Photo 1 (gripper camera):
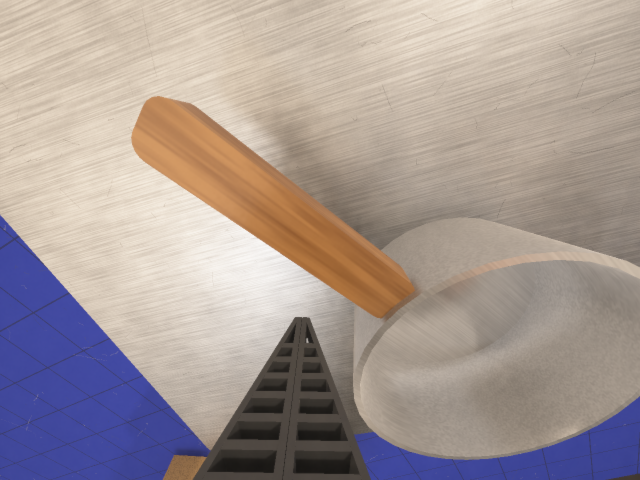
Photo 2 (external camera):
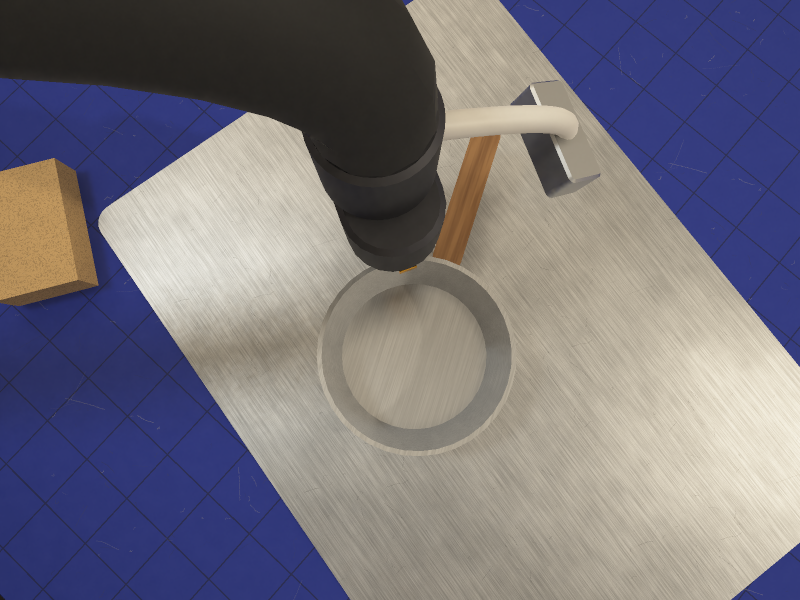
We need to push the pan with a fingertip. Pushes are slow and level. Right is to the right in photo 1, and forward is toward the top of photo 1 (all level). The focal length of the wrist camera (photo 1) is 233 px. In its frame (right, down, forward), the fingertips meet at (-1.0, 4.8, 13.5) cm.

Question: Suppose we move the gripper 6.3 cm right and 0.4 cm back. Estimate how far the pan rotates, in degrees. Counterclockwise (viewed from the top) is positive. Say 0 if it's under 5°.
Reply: 0

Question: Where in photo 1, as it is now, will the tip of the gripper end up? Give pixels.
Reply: (410, 330)

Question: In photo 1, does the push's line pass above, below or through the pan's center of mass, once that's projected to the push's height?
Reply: Through it
